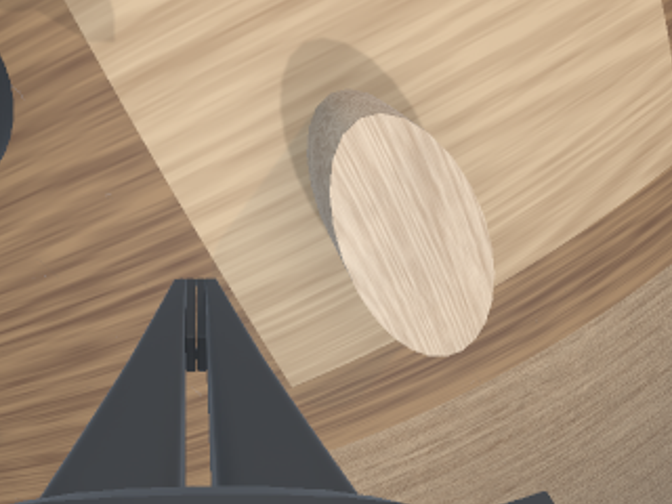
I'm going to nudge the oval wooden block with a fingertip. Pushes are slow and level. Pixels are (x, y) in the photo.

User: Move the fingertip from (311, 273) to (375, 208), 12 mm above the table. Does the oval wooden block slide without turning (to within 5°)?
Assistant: No
